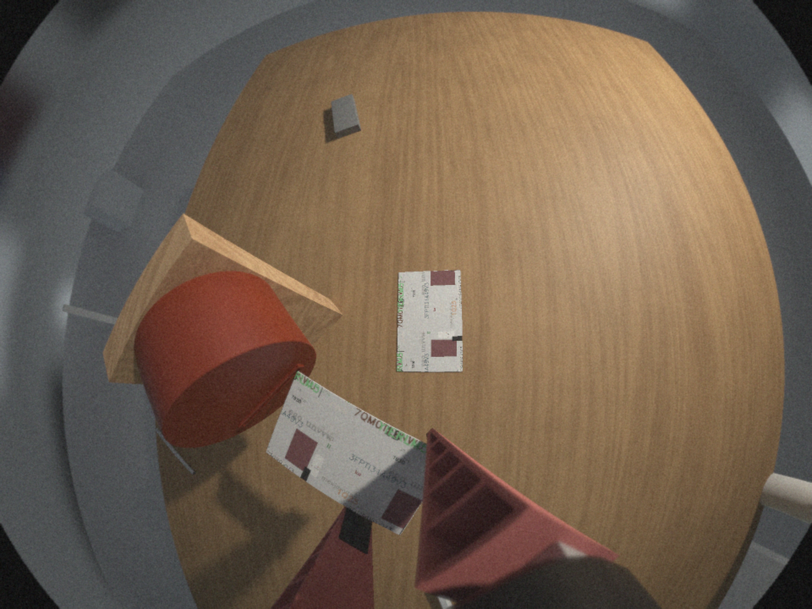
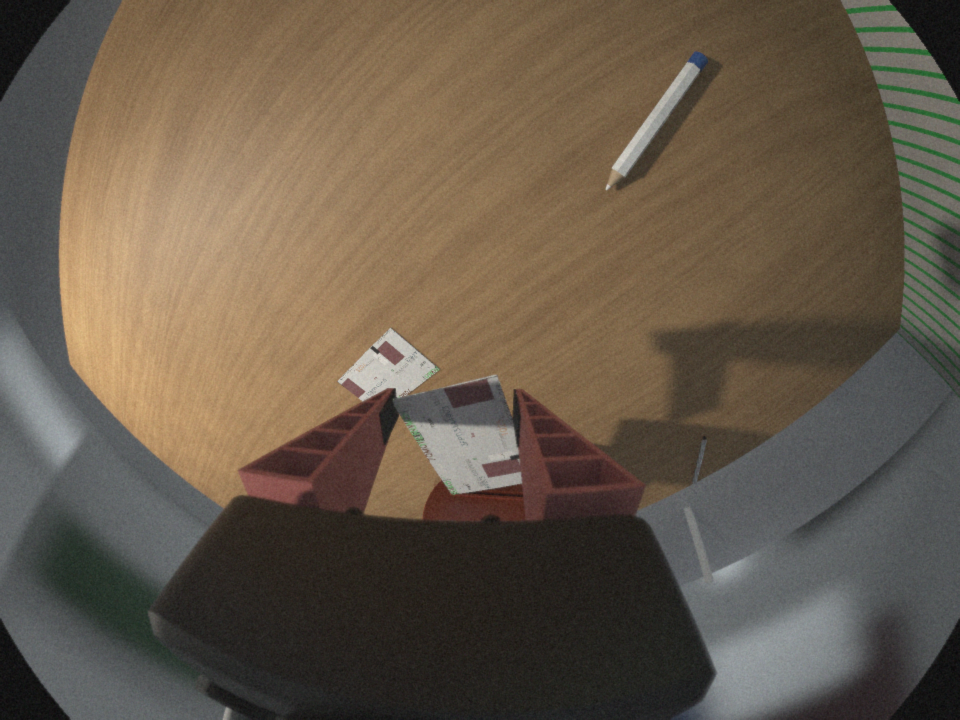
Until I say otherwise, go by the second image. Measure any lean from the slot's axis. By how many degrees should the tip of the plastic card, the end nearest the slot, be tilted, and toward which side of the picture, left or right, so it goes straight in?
21.3° to the left
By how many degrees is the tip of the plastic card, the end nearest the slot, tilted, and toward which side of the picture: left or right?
21.3° to the right
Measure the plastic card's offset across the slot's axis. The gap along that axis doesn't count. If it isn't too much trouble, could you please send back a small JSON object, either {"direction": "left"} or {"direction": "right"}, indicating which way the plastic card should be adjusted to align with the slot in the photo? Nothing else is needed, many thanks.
{"direction": "right"}
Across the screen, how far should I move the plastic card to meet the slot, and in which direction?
2.6 mm to the right
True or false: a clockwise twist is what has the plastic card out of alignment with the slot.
False
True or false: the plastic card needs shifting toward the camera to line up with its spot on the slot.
False
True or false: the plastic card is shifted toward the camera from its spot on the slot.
True
